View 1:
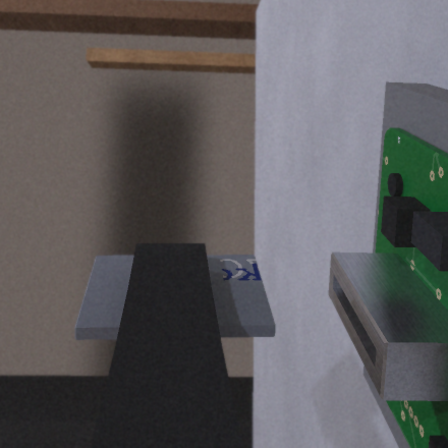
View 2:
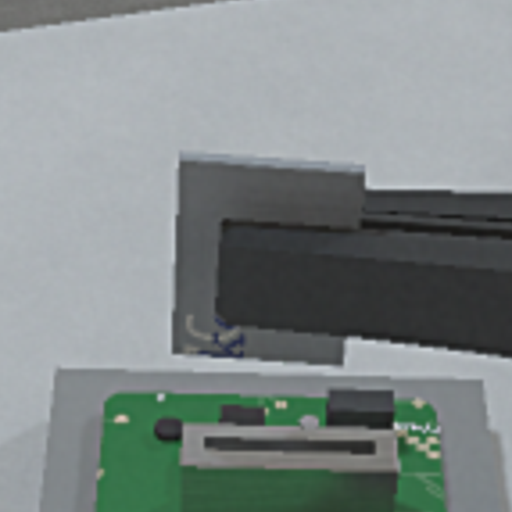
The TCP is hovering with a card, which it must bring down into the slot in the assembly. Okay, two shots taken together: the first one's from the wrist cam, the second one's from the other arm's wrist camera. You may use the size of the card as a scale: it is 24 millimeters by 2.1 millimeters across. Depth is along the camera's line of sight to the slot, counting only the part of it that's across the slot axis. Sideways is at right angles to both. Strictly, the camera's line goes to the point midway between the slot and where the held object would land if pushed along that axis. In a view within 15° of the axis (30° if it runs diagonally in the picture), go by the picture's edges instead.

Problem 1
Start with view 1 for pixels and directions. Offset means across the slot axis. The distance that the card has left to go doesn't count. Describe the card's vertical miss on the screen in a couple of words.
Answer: Too far up
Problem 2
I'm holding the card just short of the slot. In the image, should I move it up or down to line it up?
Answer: down
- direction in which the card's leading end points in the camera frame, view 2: [-0.05, 0.71, 0.71]
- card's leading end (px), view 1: (263, 291)
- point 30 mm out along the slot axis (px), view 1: (180, 312)
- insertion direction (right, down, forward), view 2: [-0.02, 0.72, 0.70]
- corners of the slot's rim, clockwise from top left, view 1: (333, 274), (376, 349), (375, 367), (332, 288)
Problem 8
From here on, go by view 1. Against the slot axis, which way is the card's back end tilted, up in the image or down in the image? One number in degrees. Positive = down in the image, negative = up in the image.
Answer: +1
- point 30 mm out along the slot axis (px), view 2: (301, 274)
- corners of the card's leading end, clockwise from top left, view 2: (172, 345), (343, 358), (343, 367), (171, 355)
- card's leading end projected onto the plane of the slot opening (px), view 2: (253, 438)
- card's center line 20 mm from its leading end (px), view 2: (266, 238)
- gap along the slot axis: 14.9 mm
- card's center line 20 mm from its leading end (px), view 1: (153, 292)
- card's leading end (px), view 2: (257, 356)
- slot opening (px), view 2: (289, 445)
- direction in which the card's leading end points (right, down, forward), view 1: [1.00, 0.02, 0.07]
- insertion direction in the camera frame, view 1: [1.00, 0.03, 0.05]
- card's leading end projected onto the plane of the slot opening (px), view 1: (343, 292)
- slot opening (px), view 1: (351, 314)
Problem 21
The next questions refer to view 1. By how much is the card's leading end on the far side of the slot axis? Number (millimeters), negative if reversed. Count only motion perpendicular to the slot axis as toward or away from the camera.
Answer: +3.9
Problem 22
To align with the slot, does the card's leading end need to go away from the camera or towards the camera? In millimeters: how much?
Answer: 3.9 mm towards
